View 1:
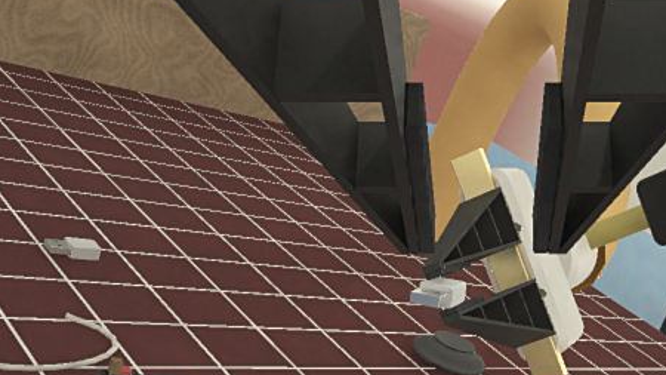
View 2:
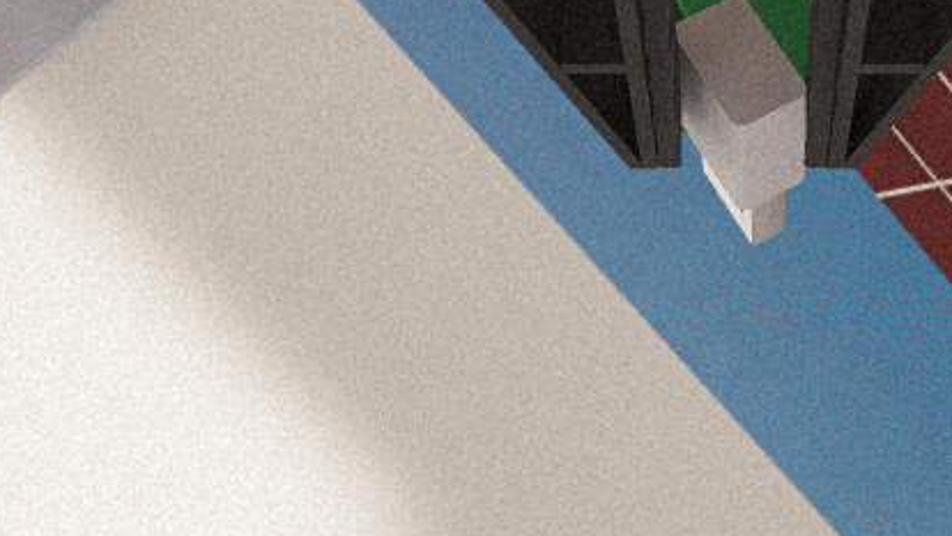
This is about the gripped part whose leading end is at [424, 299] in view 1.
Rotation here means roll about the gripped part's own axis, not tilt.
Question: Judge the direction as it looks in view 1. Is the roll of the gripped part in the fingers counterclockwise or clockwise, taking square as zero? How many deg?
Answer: Clockwise, 30 degrees
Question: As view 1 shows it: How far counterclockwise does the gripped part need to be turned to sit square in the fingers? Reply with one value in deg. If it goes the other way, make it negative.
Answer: 30
